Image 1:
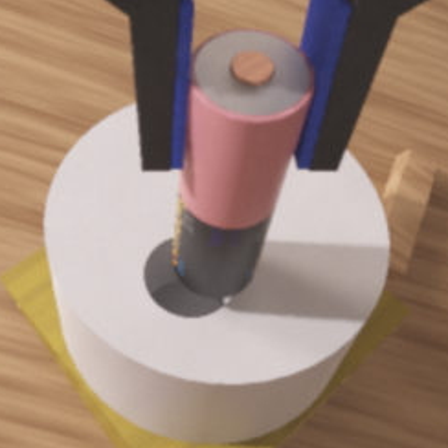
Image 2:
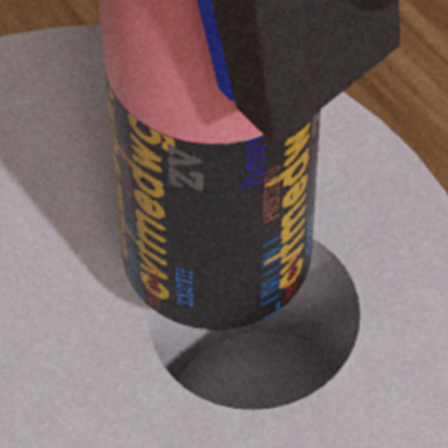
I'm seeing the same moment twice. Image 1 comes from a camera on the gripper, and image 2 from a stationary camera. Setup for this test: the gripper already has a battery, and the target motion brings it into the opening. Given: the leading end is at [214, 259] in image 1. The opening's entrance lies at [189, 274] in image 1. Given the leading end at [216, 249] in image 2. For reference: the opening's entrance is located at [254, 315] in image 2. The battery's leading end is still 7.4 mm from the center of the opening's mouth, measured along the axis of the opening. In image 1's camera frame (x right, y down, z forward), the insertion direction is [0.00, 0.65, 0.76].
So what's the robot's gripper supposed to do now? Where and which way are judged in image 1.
Swing the battery's rear end 3° away from the viewer, pivoting on its leading end. Move the battery 6 mm to the left and 1 mm toward the viewer. Then slide it straight in.
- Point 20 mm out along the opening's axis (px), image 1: [194, 233]
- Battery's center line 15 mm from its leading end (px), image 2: [215, 172]
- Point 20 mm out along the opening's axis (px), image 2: [246, 222]
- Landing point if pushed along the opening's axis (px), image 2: [220, 282]
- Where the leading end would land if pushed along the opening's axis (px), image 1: [211, 274]
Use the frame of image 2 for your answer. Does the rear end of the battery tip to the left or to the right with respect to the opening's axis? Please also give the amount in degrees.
3° right
